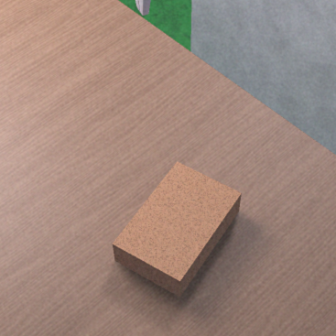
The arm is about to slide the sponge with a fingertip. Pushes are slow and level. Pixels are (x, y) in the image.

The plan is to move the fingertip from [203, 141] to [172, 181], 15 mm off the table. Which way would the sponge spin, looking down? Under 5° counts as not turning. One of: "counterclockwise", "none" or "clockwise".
counterclockwise
